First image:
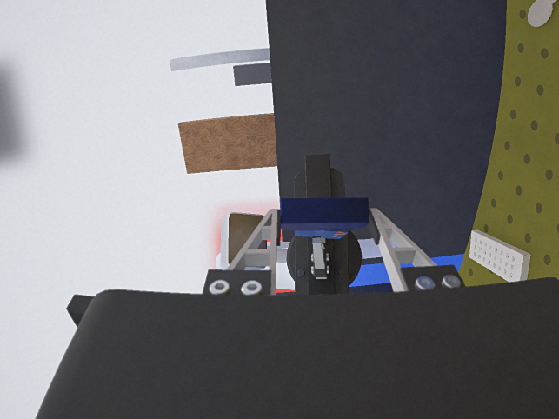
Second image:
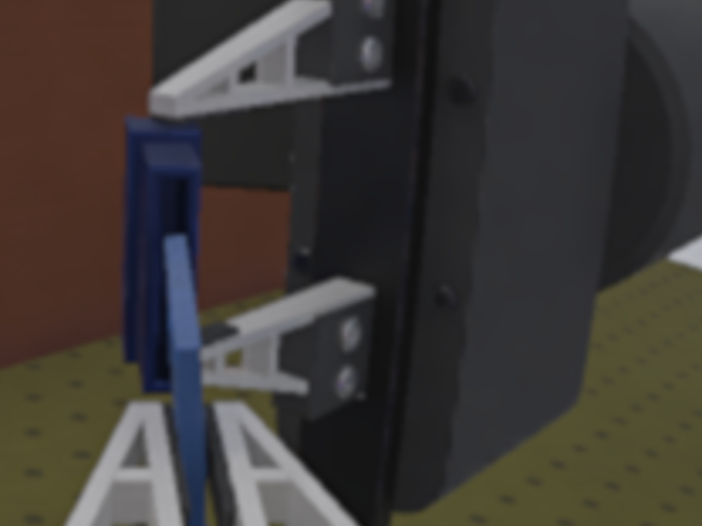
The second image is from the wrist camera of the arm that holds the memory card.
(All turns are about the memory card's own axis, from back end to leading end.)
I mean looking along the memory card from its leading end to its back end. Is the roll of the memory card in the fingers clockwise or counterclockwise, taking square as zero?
Clockwise
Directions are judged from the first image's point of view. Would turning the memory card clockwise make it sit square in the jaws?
No
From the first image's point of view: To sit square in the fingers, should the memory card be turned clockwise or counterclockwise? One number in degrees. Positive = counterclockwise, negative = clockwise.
5
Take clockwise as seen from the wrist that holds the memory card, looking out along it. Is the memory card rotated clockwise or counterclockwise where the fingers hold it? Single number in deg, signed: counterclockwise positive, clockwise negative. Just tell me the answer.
5
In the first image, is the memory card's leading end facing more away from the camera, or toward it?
Toward
